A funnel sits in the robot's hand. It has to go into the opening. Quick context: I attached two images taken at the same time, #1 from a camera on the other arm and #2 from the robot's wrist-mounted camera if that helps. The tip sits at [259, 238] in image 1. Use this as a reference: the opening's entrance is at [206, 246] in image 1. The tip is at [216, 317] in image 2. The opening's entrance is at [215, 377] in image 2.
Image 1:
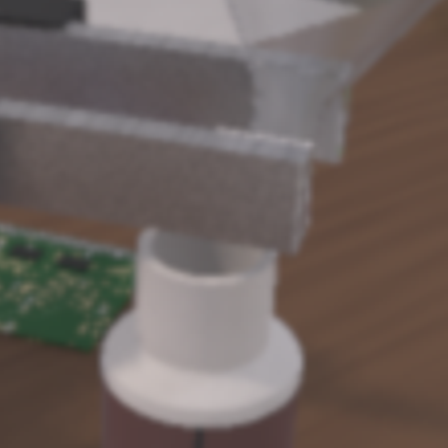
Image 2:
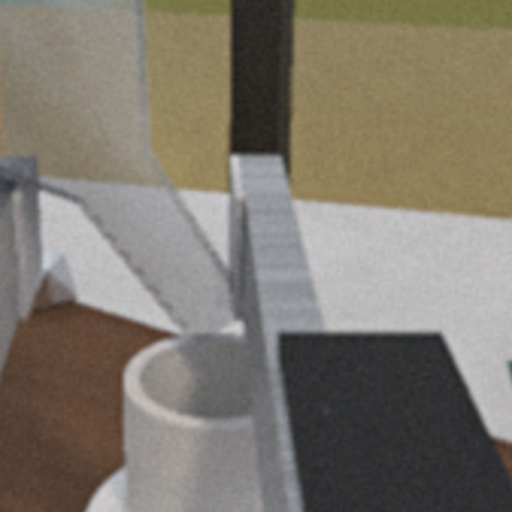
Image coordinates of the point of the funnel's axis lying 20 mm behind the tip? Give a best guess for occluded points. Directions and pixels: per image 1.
[283, 136]
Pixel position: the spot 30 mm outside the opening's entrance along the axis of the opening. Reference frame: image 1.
[213, 107]
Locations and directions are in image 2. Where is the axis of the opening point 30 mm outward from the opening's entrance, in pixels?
[217, 182]
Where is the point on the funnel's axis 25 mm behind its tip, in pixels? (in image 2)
[122, 188]
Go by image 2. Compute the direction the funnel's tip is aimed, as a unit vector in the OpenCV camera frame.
[0.56, 0.80, 0.19]
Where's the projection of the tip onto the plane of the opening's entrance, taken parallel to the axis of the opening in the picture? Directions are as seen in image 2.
[216, 342]
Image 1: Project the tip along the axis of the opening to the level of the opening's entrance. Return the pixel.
[258, 257]
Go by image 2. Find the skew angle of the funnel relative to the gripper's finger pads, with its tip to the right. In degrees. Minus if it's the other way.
34
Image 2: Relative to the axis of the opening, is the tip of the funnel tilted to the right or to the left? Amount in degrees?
34° right
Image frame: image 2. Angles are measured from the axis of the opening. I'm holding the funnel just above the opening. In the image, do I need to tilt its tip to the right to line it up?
No
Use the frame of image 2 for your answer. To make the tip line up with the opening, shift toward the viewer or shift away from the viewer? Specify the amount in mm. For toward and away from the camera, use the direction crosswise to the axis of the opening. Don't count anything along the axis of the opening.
10.3 mm toward
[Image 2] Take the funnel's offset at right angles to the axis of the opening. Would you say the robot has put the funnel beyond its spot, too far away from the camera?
Yes
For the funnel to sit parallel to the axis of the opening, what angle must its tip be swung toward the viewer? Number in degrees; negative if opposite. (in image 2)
-2
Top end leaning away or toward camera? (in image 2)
away
